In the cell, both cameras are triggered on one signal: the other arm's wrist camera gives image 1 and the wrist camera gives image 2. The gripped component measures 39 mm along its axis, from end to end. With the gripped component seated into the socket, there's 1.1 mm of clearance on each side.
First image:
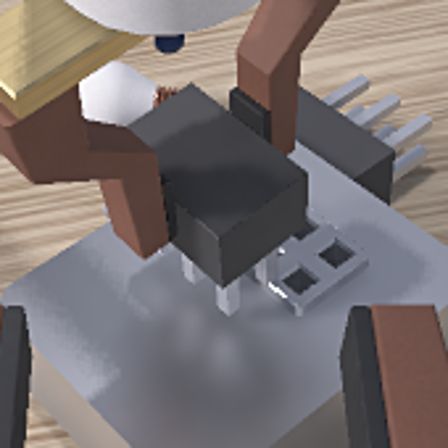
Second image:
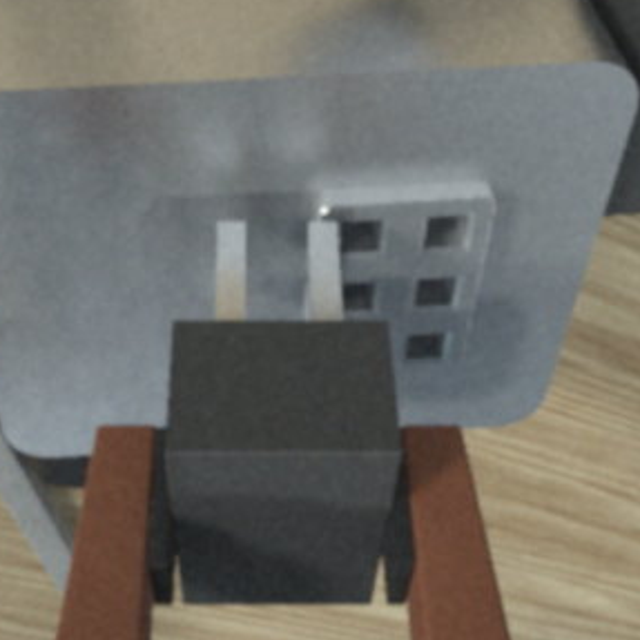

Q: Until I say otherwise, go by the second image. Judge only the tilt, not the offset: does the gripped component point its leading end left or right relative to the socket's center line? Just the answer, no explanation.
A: right
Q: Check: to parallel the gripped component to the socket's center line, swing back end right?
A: yes
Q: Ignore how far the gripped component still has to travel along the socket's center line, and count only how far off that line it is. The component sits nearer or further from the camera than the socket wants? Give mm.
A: Nearer, 8.0 mm.
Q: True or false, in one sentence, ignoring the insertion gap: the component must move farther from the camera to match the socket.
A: True, it must move farther from the camera.
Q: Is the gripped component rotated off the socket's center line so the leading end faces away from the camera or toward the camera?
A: toward
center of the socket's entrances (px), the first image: (282, 238)
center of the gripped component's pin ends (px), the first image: (213, 261)
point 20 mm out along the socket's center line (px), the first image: (283, 180)
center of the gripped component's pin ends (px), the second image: (275, 290)
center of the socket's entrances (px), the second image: (395, 298)
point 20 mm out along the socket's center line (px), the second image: (421, 404)
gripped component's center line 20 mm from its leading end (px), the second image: (277, 406)
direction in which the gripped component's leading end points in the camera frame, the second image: [0.00, -0.77, 0.64]
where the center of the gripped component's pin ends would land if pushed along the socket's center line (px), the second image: (274, 282)
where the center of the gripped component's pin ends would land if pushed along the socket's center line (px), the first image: (214, 266)
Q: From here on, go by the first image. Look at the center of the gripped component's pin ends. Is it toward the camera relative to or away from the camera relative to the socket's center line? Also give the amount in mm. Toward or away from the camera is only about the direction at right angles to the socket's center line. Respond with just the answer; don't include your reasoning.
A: toward, 8.6 mm
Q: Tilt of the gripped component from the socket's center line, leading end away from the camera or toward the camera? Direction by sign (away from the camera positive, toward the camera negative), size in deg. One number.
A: +5.7
